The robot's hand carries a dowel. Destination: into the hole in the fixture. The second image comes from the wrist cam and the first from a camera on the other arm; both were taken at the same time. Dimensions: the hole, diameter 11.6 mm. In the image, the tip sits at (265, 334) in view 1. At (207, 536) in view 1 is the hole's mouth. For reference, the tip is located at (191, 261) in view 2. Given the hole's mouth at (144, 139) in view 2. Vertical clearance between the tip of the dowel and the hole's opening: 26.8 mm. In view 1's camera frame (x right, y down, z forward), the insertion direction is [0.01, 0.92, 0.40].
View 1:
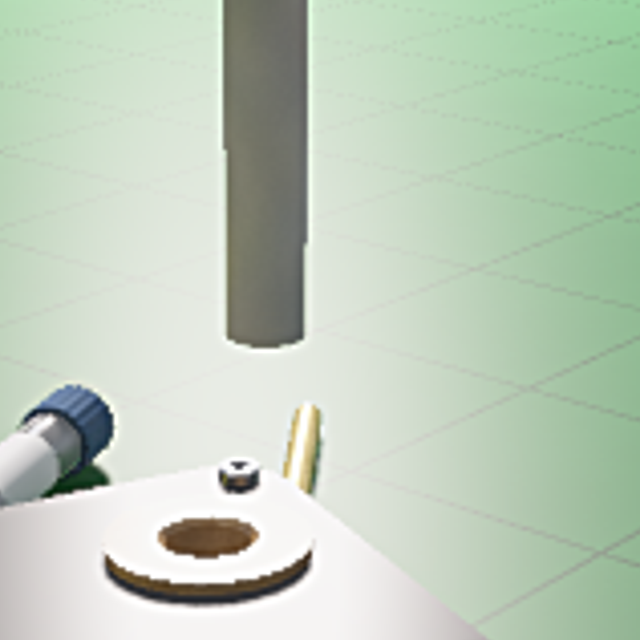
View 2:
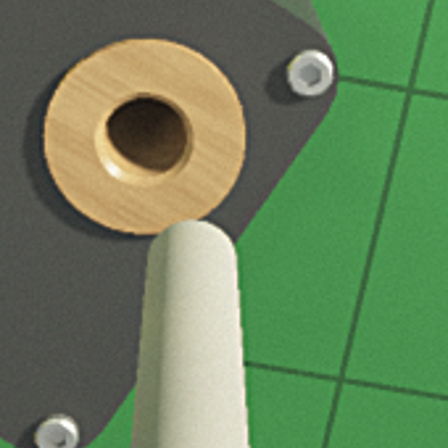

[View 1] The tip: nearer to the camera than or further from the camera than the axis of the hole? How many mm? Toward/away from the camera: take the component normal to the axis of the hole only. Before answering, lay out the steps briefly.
View 1: tip at (265, 334), hole at (207, 536)
View 2: tip at (191, 261), hole at (144, 139)
Let g be the gap along the axis, d the offset away from view 1's camera, and s the offset to the right in view 1
s ≈ 8.0 mm
In view 1 it looks 25.3 mm out along the axis: 0.91 g + 0.42 d - 0.01 s = 25.3
In view 2 it looks 6.9 mm across the axis (right is positive): 0.78 d + 0.63 s = 6.9
Solving: g = 26.8 mm, d = 2.4 mm
So: further, 2.4 mm
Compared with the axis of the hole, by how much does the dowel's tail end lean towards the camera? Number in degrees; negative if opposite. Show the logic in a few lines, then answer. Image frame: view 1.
Tip at (265, 334)
30 mm back along its center line: (265, 100)
If it were straight, that would be at (261, 99)
The difference has a component of 1.0 px nearer to the camera
At about 1.99 px/mm, that's 1.0 / 1.99 = 0.5 mm
Its tail end leans asin(0.5 / 30) = 1° that way, so its tip points further from the camera
So: +1
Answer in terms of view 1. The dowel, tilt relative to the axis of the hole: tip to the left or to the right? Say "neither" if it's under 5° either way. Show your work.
Tip at (265, 334)
30 mm back along its center line: (265, 100)
If it were straight, that would be at (261, 99)
The difference has a component of 3.7 px to the right
At about 8.29 px/mm, that's 3.7 / 8.29 = 0.4 mm
Its tail end leans asin(0.4 / 30) = 1° that way, so its tip points to the left
So: neither
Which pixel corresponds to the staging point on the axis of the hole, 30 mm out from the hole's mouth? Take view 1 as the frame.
(201, 317)
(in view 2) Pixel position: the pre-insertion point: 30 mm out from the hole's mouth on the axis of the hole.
(135, 228)
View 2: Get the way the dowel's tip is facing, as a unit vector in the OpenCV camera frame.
[0.02, -0.26, 0.96]
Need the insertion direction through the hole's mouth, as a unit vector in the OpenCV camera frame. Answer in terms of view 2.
[0.02, -0.24, 0.97]
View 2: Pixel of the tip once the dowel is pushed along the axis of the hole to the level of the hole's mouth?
(191, 177)
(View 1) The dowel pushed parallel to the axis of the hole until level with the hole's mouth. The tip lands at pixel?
(268, 527)
